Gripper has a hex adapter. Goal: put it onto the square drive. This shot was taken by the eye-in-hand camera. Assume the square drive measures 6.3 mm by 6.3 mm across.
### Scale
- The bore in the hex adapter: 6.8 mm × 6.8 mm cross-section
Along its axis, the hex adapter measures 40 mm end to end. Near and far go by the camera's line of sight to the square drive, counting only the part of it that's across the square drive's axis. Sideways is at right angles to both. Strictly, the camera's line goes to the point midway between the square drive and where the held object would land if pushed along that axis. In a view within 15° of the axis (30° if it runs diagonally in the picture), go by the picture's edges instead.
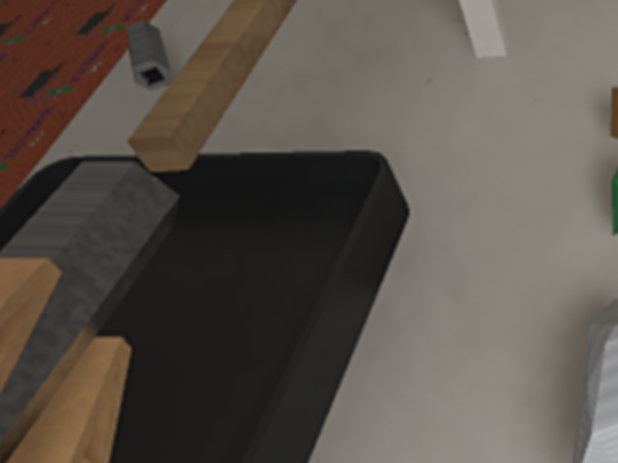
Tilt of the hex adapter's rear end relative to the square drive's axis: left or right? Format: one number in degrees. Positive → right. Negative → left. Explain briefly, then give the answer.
Leading end at [130, 193]
10 mm back along its center line: [89, 245]
If it were straight, that would be at [92, 248]
The difference has a component of 4.4 px left
At about 9.09 px/mm, that's 4.4 / 9.09 = 0.5 mm
Its rear end leans asin(0.5 / 10) = 3° that way, so its leading end points right
=> -3
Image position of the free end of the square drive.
[158, 154]
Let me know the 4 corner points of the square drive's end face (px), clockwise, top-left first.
[125, 140], [167, 137], [190, 169], [150, 172]
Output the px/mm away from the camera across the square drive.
4.4
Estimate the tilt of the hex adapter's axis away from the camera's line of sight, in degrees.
54°
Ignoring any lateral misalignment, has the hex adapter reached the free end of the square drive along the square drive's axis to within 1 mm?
no
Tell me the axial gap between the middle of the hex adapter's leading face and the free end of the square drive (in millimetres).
8.1 mm
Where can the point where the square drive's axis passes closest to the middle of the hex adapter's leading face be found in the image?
[131, 193]
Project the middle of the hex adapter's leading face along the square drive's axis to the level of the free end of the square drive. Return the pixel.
[158, 154]
